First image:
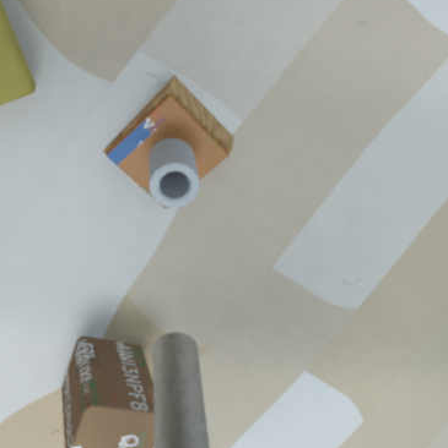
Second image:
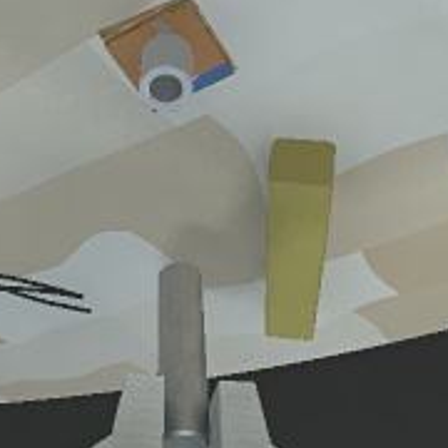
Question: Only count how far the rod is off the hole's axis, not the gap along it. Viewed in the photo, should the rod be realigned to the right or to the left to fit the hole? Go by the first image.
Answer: Right
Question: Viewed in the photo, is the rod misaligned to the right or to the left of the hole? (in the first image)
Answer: Left
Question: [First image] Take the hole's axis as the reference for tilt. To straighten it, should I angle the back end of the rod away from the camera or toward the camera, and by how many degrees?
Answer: Toward the camera, 2 degrees
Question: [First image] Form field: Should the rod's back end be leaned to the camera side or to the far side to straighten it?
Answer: The back end should be leaned 2° to the camera side.
